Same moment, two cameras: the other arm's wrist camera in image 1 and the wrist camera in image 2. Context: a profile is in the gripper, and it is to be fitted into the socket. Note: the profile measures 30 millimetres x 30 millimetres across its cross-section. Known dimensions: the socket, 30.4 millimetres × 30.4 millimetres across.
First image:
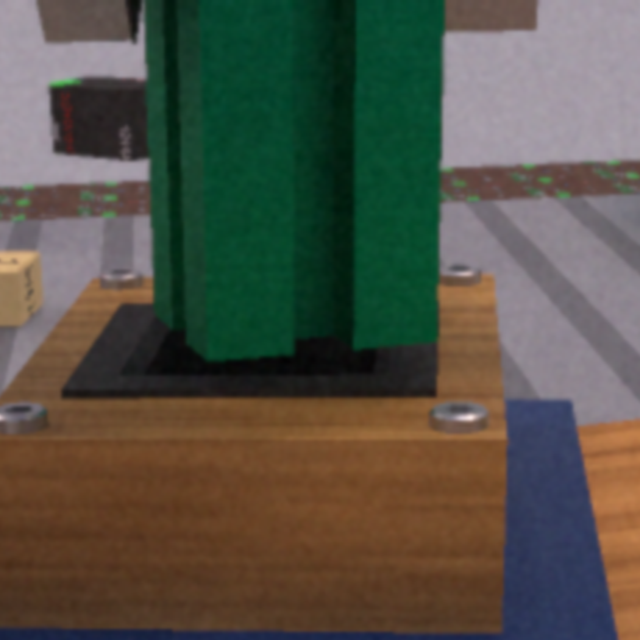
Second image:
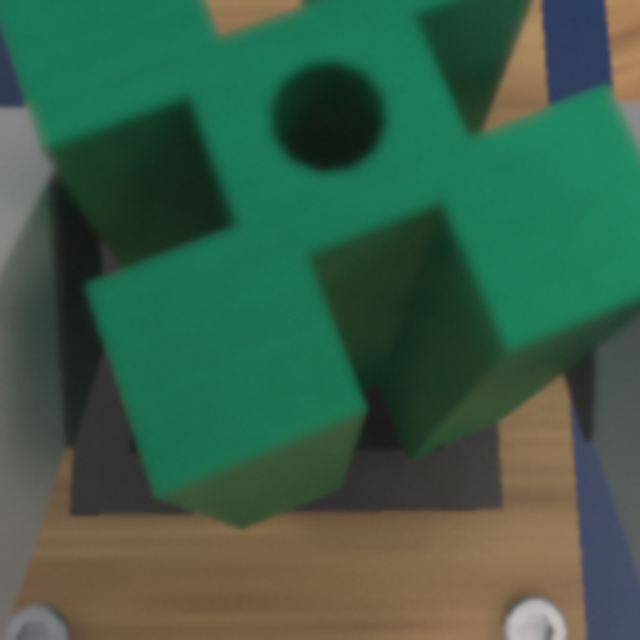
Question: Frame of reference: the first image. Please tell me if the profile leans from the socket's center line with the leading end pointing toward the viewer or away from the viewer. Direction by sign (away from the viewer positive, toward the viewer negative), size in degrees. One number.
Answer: -1
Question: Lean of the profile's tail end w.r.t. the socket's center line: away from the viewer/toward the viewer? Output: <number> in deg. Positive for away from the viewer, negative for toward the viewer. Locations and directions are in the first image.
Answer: 1
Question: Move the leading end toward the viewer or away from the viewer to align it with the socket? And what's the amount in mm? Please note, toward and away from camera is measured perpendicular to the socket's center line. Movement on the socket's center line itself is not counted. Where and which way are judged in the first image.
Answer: 6.1 mm away
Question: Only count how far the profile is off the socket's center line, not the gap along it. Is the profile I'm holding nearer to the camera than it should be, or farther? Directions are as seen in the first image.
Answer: It's nearer than it should be.
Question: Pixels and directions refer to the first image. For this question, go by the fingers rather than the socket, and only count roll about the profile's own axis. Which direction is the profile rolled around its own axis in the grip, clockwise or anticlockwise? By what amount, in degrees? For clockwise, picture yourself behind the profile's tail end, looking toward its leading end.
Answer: 21 degrees anticlockwise
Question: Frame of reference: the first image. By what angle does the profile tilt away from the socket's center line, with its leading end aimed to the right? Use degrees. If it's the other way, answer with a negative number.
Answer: -1
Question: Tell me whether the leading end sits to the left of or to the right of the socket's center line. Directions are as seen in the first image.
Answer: right
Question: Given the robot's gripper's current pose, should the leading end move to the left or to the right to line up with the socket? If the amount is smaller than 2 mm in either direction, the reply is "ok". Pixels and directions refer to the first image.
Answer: left
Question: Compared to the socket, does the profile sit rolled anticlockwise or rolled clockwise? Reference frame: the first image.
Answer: anticlockwise
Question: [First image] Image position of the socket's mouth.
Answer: (263, 341)
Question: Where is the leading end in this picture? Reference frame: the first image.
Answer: (290, 327)
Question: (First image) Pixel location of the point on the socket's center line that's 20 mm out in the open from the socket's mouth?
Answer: (260, 191)
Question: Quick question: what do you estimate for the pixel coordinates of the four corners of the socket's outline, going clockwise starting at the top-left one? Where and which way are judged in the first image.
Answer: (168, 316), (380, 314), (371, 370), (135, 371)
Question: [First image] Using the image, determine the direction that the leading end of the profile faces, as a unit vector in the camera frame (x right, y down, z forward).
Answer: [0.02, 0.93, 0.38]
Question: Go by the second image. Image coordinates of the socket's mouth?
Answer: (286, 293)
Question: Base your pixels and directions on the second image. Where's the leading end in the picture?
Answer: (322, 341)
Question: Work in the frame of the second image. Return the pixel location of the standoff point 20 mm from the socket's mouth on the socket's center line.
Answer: (280, 262)
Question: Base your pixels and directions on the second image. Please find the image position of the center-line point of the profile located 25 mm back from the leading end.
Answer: (323, 300)
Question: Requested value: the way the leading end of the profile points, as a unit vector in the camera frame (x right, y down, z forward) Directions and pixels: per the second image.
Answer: [-0.02, 0.39, 0.92]
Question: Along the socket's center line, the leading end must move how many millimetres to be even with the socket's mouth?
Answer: 3.4 mm
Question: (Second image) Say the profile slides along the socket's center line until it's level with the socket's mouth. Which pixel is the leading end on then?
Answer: (322, 344)
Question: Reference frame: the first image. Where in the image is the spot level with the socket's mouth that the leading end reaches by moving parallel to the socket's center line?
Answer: (290, 352)
